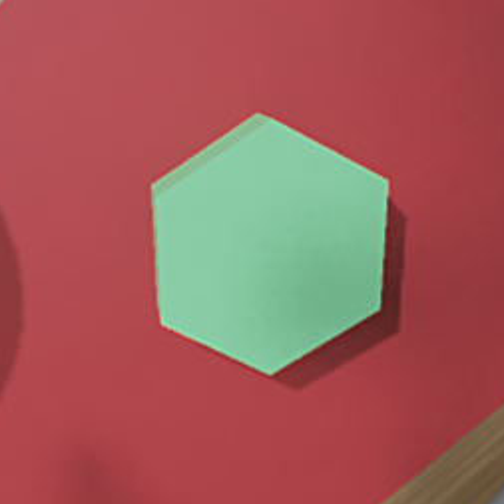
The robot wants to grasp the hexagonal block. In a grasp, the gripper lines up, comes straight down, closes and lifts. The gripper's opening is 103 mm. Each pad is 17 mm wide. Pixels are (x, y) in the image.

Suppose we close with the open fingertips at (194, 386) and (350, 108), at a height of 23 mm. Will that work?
Yes.
